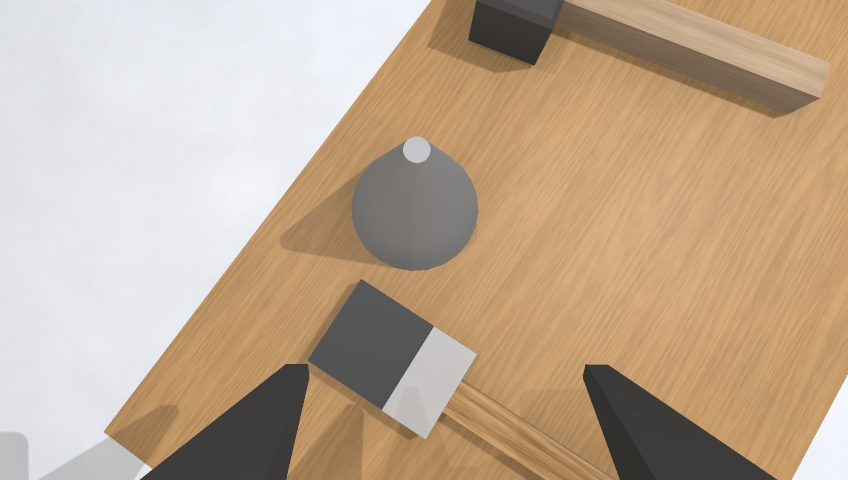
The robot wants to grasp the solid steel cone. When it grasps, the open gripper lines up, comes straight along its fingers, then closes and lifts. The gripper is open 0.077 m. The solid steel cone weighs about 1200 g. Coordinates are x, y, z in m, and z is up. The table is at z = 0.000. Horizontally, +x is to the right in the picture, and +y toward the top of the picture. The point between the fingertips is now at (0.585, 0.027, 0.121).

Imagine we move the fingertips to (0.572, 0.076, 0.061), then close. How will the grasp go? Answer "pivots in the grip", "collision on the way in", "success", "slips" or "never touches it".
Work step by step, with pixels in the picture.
Open fingertips: (314, 228) and (497, 230)
Their height above the table: 0.061 m
Way in: clear.
Between the pads: nothing. They close 0.006 m short of it.
Answer: never touches it
